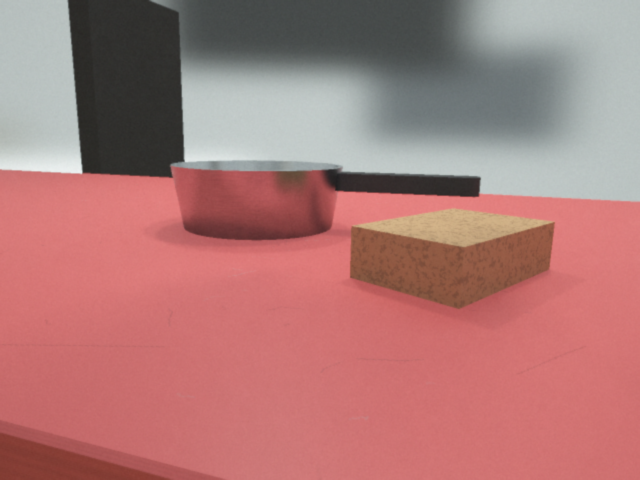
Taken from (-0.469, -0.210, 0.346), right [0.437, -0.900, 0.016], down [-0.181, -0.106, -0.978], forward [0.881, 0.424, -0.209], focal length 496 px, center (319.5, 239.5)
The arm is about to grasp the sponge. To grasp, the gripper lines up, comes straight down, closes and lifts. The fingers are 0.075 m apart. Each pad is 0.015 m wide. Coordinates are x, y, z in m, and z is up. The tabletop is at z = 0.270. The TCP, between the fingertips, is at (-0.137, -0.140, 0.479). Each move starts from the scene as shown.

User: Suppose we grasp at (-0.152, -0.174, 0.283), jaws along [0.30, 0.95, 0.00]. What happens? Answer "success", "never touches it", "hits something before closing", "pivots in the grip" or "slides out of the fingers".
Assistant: success

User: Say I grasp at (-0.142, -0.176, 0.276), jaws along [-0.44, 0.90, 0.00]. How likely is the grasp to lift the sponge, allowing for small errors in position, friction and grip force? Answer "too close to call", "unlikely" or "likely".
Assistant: unlikely

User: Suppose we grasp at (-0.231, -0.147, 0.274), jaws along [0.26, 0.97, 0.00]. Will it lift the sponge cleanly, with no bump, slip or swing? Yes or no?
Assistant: Yes

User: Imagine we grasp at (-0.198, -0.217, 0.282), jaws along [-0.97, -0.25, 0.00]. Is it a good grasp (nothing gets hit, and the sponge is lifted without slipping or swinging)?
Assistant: No.

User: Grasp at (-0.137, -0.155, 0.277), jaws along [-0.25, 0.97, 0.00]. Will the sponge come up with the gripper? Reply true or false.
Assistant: false

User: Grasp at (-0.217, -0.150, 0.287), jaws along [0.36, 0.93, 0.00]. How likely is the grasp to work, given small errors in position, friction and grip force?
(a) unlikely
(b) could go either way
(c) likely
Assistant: c

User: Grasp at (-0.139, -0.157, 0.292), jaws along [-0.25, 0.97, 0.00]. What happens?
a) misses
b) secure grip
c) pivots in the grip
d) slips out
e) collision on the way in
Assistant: d
